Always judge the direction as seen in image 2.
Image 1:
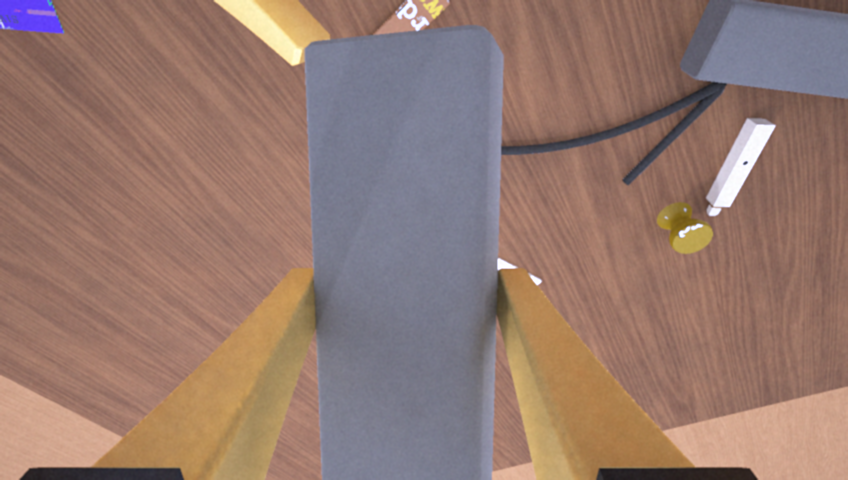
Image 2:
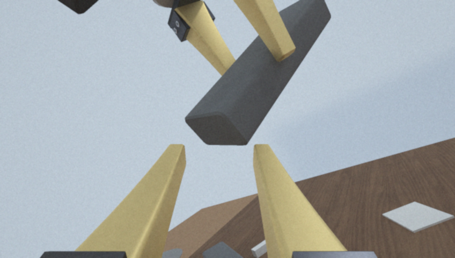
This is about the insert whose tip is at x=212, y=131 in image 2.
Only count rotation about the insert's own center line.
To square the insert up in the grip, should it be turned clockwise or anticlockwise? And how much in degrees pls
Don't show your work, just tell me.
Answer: 18° anticlockwise
